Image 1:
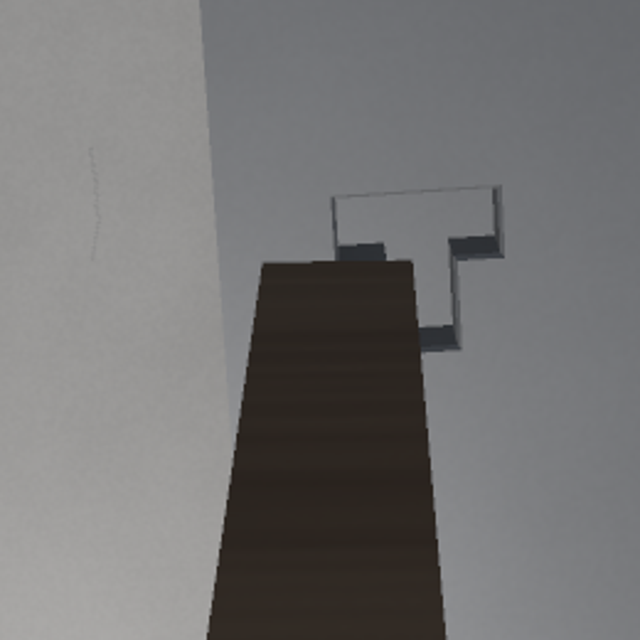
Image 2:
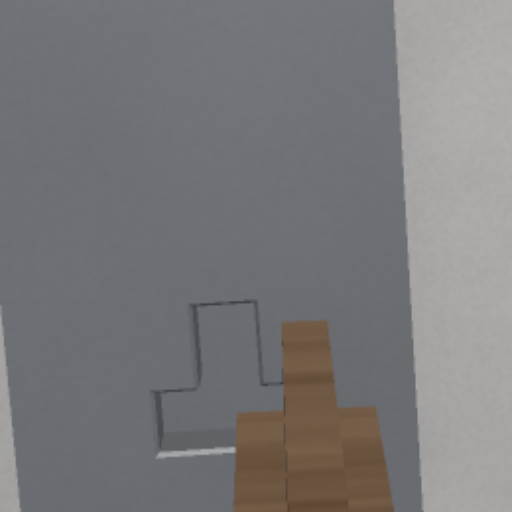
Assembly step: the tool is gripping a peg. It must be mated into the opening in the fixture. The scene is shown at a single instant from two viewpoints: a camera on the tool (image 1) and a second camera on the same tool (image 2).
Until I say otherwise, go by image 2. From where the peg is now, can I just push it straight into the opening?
No. Tilt the peg's tail end 2° to the left, pivoting on its tip. Twist it 2° anticlockwise, as seen from its tail end. Shift the peg 7.3 mm to the left and 2.9 mm away from the viewer. Then slide it straight in.
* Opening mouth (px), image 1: (420, 272)
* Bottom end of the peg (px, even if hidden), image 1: (338, 330)
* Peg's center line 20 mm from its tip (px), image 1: (336, 442)
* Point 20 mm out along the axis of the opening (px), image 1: (440, 369)
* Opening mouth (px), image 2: (228, 377)
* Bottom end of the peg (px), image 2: (305, 385)
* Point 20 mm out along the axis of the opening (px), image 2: (214, 473)
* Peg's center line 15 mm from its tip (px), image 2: (311, 459)
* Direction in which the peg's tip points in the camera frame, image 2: [-0.07, -0.14, 0.99]
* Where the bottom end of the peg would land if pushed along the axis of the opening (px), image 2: (306, 355)
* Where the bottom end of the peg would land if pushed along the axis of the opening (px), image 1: (336, 296)
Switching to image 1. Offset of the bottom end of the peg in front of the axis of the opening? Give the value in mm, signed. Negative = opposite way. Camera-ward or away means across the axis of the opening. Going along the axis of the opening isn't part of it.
-1.2
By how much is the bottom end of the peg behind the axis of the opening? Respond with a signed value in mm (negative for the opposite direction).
1.2
